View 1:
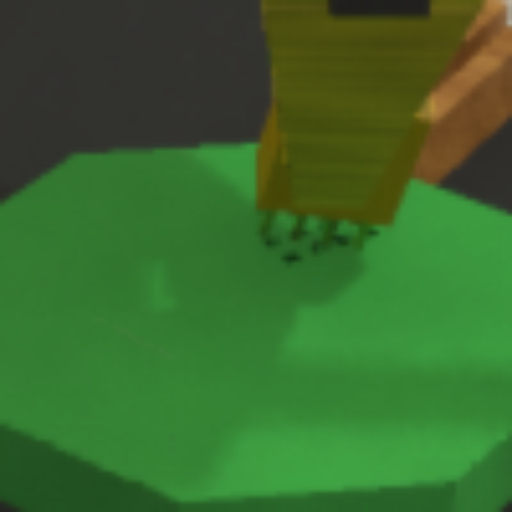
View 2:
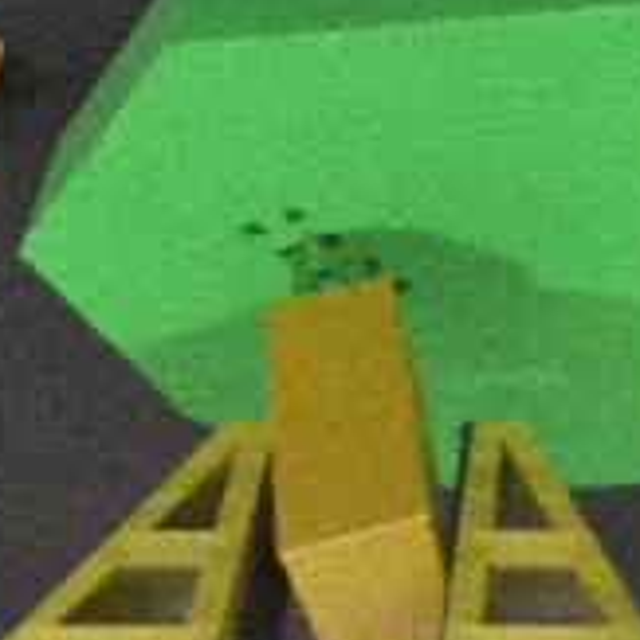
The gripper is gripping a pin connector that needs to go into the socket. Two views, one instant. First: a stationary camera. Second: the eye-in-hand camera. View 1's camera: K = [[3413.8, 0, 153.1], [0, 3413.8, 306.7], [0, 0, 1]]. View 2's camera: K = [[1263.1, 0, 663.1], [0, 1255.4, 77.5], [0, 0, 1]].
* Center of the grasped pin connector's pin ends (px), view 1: [309, 227]
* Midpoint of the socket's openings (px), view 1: [321, 236]
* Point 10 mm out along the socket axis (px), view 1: [325, 182]
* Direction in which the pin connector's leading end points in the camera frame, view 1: [-0.21, 0.64, 0.74]
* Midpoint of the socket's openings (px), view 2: [329, 260]
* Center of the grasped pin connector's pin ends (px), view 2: [342, 292]
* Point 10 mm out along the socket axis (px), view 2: [311, 353]
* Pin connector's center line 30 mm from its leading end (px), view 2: [375, 571]
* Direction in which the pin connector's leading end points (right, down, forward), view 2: [-0.27, -0.64, 0.72]
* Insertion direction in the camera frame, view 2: [0.00, -0.78, 0.62]
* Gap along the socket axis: 2.4 mm
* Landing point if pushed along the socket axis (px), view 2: [346, 271]
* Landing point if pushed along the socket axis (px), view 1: [308, 240]
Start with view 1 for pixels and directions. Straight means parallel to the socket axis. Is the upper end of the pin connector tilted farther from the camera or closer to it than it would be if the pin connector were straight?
closer
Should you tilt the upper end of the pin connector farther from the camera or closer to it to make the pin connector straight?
farther
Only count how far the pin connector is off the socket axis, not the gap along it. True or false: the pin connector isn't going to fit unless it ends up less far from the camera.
False
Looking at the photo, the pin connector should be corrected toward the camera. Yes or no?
No
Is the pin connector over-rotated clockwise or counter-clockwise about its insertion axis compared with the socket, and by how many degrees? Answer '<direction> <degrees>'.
clockwise 30
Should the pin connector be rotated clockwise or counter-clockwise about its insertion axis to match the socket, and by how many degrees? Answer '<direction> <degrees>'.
counter-clockwise 30
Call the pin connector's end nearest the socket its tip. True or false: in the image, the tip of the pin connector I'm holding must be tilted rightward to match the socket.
True
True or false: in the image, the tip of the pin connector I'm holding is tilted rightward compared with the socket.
False
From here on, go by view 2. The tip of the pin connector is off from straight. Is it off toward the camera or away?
away
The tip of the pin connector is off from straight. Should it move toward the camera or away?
toward
